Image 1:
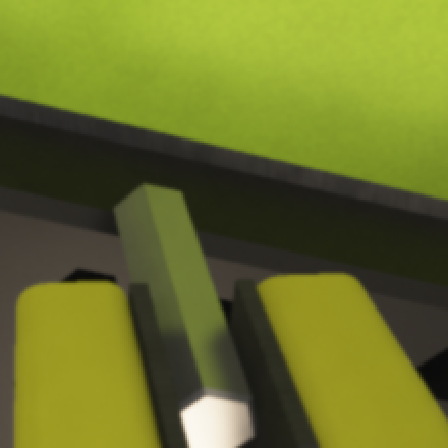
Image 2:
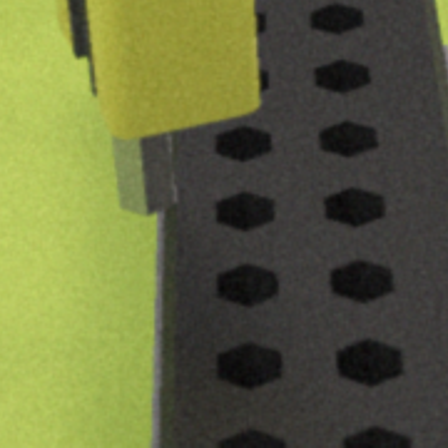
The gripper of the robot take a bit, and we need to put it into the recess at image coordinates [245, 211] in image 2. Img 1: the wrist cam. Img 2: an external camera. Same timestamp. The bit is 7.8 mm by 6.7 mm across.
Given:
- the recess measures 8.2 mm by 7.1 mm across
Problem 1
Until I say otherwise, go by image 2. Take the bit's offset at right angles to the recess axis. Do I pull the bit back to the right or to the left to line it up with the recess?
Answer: right

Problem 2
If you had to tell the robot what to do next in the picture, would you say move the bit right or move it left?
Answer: I'd say move it right.

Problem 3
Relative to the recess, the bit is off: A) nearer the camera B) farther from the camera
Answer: B

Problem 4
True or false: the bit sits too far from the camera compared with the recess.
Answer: True
